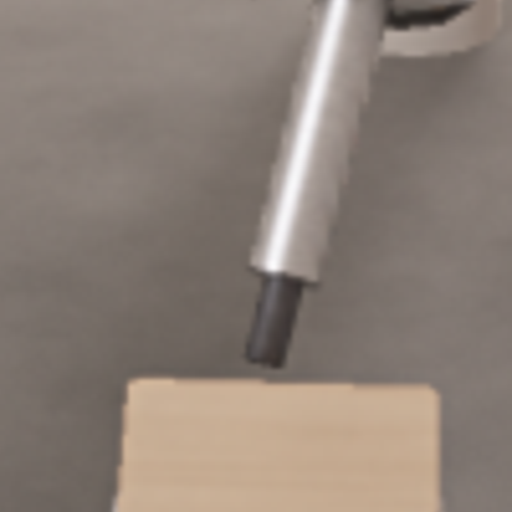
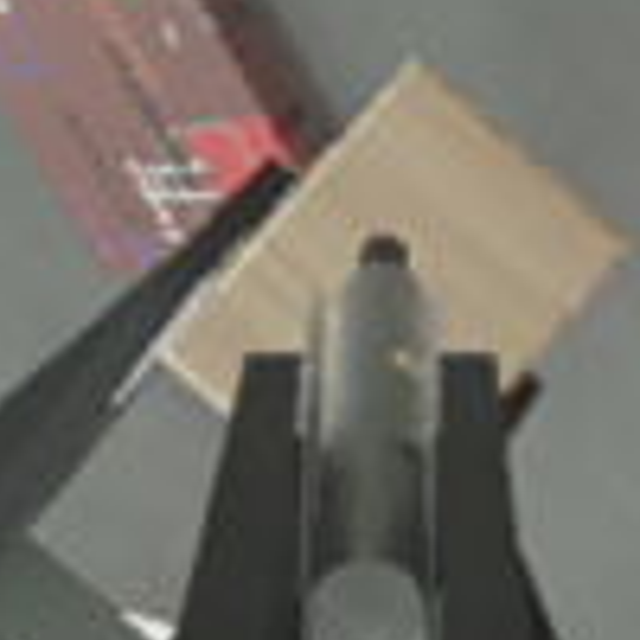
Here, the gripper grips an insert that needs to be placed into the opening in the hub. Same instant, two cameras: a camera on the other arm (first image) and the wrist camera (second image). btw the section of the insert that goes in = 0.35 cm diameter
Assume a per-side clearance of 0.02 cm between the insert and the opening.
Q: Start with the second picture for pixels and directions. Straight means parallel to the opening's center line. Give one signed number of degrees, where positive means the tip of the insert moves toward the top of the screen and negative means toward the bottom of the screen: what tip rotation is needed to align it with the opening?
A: -19
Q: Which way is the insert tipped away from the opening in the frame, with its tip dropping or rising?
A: rising
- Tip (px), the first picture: (263, 363)
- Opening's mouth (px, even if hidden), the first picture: (257, 455)
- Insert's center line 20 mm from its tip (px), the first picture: (320, 136)
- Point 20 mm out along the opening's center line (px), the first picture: (269, 235)
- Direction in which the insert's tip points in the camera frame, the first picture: [-0.24, 0.96, -0.14]
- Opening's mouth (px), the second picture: (384, 258)
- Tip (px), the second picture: (384, 263)
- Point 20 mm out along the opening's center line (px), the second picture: (382, 271)
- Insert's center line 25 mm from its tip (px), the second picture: (377, 408)
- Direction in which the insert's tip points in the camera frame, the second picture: [-0.01, -0.29, 0.96]
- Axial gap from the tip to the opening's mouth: 8.1 mm
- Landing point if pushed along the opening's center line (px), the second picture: (385, 258)
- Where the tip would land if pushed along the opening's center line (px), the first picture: (258, 455)
